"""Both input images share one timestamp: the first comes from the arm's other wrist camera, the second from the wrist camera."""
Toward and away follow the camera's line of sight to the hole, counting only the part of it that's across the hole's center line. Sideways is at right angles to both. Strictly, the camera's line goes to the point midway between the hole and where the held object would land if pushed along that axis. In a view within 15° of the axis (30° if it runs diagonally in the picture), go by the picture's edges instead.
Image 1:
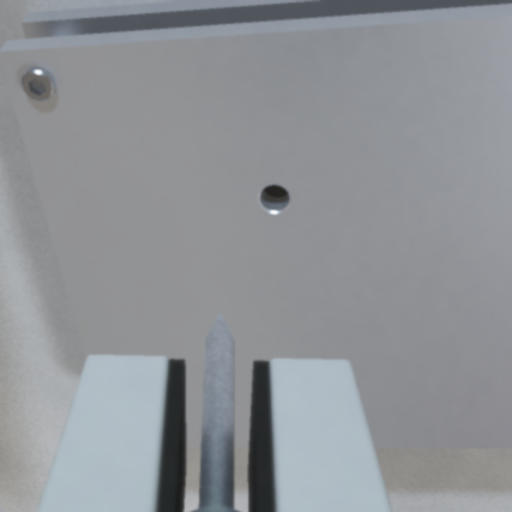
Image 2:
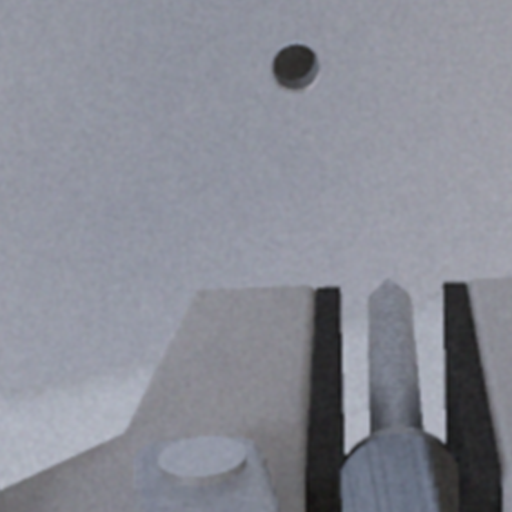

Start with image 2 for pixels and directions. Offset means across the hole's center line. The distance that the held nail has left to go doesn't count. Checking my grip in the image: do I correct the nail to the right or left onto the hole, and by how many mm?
Left, 0.6 mm

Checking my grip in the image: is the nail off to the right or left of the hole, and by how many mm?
Right, 0.6 mm

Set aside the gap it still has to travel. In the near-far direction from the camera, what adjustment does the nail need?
Move it nearer the camera.

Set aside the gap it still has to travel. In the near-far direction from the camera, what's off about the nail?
It's too far from the camera.

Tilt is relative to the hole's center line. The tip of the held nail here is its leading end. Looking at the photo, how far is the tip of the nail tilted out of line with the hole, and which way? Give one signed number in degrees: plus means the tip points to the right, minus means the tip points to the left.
7°

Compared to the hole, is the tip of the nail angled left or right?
Right.
